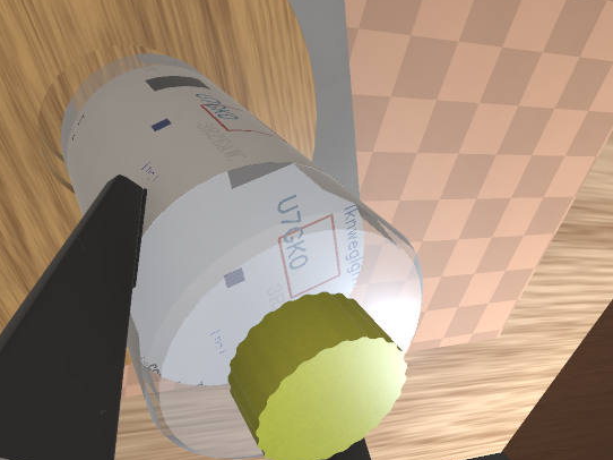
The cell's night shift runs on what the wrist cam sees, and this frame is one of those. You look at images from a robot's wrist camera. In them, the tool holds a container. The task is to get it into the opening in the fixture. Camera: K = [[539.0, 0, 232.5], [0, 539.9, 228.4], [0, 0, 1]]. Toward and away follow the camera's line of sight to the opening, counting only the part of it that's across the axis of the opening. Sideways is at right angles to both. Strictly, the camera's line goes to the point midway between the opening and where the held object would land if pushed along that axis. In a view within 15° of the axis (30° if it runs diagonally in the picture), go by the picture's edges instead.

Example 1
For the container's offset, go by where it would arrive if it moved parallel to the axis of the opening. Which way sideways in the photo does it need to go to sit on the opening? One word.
left

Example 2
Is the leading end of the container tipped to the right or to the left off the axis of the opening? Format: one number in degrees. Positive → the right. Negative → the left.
-2

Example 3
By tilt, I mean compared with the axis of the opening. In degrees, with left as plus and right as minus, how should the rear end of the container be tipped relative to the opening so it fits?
+2°

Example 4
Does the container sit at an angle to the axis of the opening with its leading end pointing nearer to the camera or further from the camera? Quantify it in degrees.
1° further

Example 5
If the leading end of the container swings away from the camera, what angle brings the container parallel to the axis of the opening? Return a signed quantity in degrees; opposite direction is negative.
-1
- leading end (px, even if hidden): (145, 136)
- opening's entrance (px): (127, 132)
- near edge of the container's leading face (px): (109, 67)
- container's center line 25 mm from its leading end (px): (166, 165)
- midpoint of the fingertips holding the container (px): (233, 256)
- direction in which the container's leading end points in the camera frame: [-0.38, -0.49, 0.78]
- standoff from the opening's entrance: 9.6 mm
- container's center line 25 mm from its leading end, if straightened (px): (163, 168)
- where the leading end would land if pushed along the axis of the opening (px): (139, 126)
